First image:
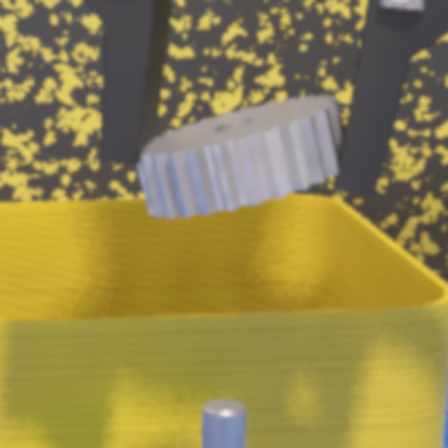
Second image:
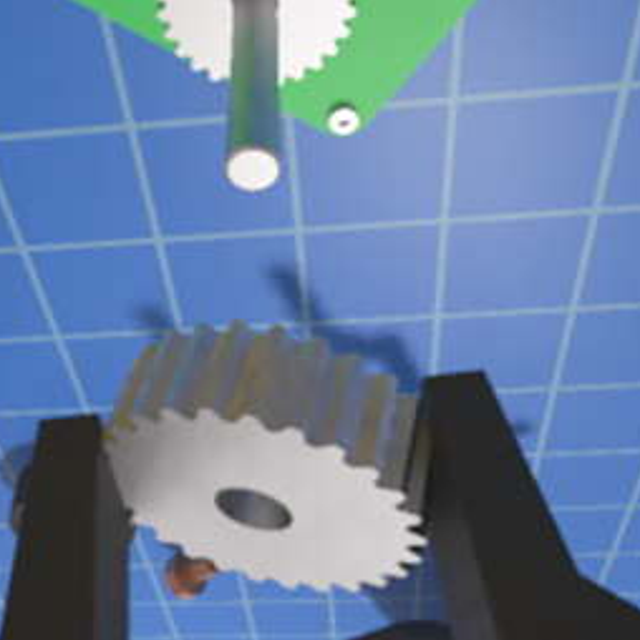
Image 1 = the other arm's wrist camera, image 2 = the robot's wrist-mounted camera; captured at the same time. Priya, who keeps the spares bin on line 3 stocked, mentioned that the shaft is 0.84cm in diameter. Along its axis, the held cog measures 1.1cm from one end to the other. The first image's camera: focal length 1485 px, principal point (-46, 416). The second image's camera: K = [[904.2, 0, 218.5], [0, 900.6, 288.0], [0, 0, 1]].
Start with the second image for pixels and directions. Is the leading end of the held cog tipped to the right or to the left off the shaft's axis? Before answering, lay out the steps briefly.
Leading end at (278, 424)
10 mm back along its center line: (256, 499)
If it were straight, that would be at (279, 501)
The difference has a component of 23.0 px to the left
At about 9.22 px/mm, that's 23.0 / 9.22 = 2.5 mm
Its tail end leans asin(2.5 / 10) = 14° that way, so its leading end points to the right
Final answer: right
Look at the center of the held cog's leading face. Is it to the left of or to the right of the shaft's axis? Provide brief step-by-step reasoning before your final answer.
Leading end at (278, 424), shaft at (252, 170)
Gap along the axis ≈ 43.0 mm
Pushed straight on, it lands at (276, 184)
Its miss has a component of 23.2 px to the right
Scale that way ≈ 6.79 px/mm
Offset = 23.2 / 6.79 = 3.4 mm
Final answer: right
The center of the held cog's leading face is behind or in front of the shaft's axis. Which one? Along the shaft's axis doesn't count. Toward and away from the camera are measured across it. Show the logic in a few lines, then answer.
The second image: leading end at (278, 424), shaft at (252, 170)
The first image: leading end at (248, 186), shaft at (224, 405)
Let g be the gap along the axis, d the offset away from the second image's camera, and s the offset to the right in the second image
s ≈ 3.4 mm
In the second image it looks 29.2 mm out along the axis: 0.63 g + 0.77 d - 0.02 s = 29.2
In the first image it looks 39.5 mm out along the axis: 0.94 g - 0.33 d - 0.06 s = 39.5
Solving: g = 43.2 mm, d = 2.7 mm
Final answer: behind
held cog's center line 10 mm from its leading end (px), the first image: (235, 131)
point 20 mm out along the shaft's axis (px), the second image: (251, 267)
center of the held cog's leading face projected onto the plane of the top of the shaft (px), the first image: (240, 411)
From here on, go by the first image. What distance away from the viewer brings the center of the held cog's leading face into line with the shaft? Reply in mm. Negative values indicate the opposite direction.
3.2
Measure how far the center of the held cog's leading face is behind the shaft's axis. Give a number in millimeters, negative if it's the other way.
-3.2
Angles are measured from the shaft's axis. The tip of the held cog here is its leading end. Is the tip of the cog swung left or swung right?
It's swung right.
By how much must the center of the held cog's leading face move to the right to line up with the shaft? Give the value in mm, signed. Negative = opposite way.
-2.9
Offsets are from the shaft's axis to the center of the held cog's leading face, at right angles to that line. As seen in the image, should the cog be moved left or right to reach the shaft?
Left
